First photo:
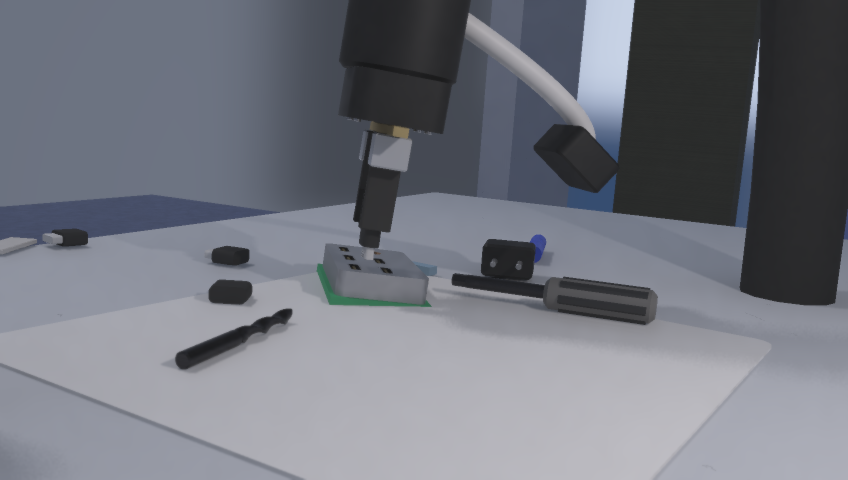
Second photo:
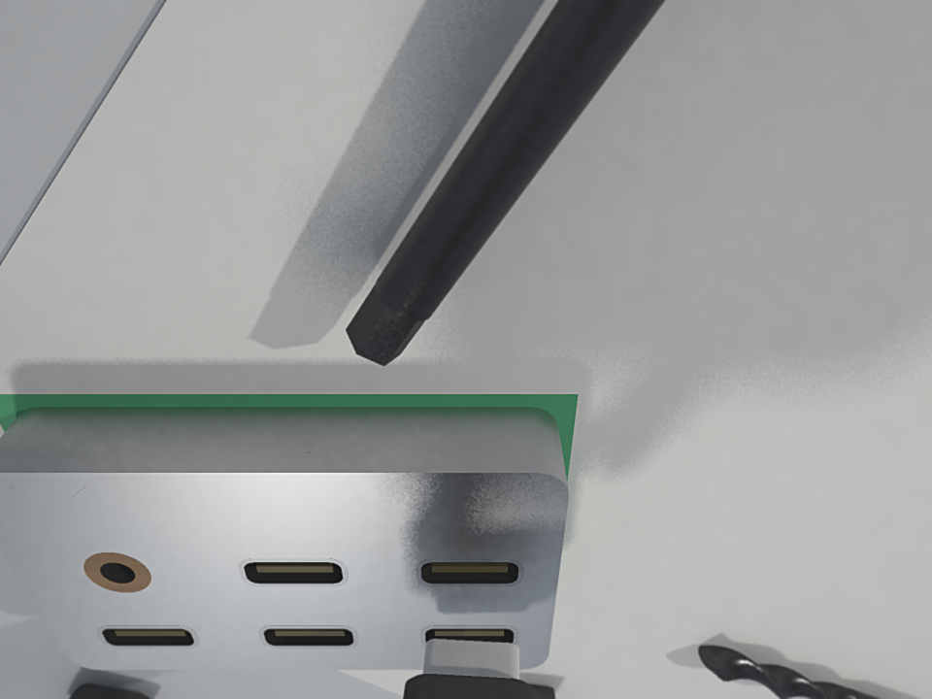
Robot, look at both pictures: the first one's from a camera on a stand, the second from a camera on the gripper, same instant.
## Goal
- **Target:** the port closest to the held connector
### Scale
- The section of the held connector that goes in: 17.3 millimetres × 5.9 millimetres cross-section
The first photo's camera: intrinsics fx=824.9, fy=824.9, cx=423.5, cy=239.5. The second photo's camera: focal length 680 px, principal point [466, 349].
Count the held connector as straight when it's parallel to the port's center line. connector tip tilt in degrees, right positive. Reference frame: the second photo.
3
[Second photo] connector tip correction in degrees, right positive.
-3
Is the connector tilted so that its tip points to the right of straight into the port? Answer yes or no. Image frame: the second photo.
yes
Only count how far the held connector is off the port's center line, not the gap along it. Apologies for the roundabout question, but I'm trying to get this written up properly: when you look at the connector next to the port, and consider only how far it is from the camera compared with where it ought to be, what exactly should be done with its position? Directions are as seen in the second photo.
Move it farther from the camera
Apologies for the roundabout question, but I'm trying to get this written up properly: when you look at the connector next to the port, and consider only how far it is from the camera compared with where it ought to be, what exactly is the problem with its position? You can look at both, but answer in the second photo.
It's too close to the camera
